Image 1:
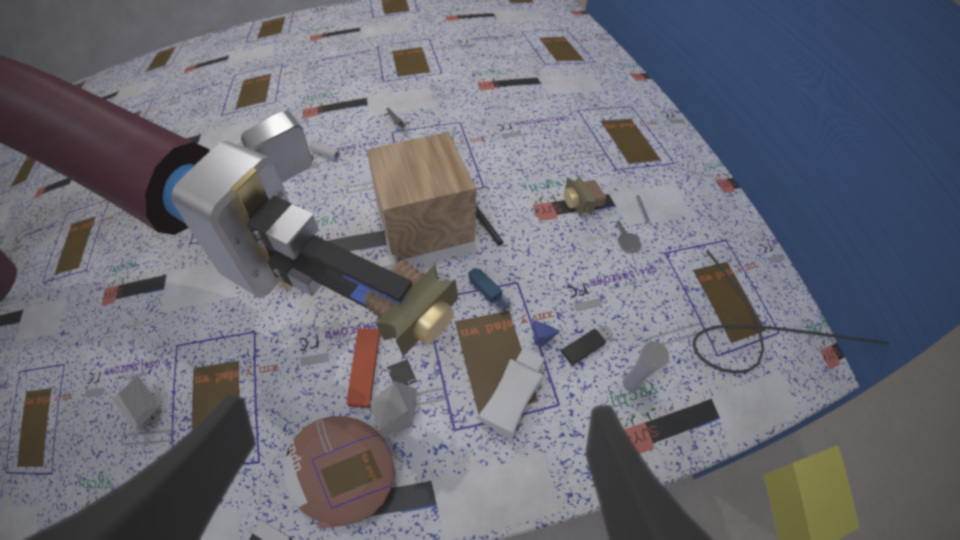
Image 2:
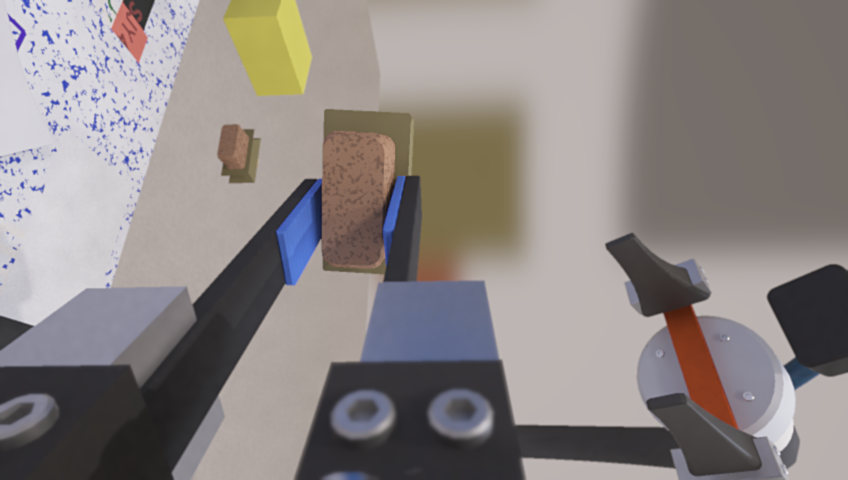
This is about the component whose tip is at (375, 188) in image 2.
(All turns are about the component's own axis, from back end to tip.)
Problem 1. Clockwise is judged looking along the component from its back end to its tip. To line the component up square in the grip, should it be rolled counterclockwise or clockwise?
Counterclockwise
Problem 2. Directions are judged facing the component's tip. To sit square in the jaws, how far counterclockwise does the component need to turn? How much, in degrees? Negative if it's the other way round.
-5
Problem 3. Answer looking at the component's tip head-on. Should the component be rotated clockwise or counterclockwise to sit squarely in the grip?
Clockwise
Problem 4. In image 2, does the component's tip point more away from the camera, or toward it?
Away
